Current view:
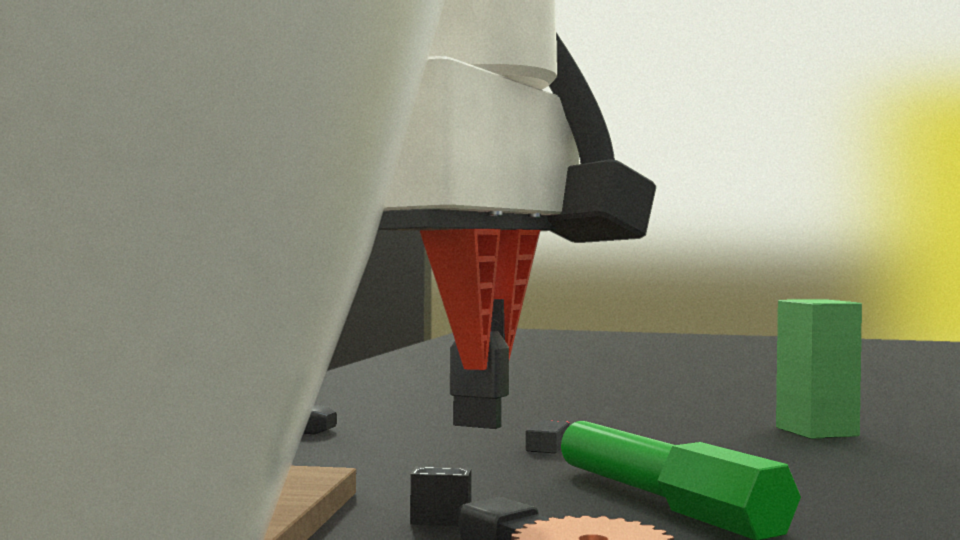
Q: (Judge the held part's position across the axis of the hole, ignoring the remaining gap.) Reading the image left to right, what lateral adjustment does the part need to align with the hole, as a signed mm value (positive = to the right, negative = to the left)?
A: -14 mm
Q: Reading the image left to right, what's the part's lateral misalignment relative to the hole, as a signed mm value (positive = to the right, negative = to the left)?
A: +14 mm
